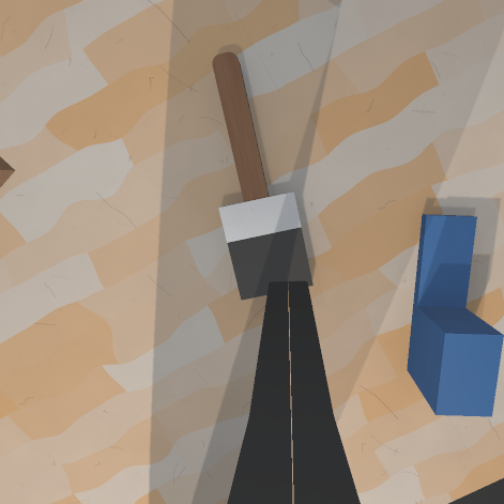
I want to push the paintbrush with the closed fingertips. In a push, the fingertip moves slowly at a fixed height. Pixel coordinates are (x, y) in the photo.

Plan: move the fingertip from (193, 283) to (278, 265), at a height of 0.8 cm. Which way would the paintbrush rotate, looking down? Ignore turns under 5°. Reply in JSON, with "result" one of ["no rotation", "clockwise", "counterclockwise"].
{"result": "counterclockwise"}
